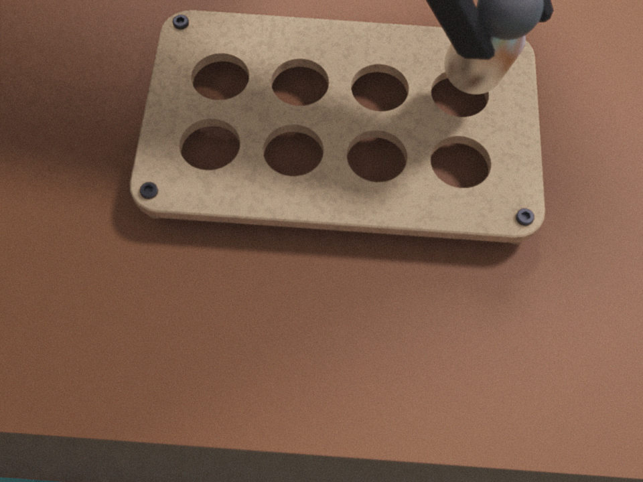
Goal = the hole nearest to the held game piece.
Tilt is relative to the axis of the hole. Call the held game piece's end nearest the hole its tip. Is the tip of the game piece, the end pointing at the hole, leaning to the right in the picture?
No
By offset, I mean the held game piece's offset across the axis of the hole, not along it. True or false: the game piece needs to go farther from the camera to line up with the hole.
True
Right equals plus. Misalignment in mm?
1.4 mm
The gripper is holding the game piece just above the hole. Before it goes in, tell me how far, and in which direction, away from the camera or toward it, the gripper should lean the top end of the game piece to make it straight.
14 degrees, away from the camera
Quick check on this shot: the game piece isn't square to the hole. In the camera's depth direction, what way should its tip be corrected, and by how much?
Toward the camera, 14°
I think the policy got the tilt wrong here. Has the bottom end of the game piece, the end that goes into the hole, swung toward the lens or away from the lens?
away
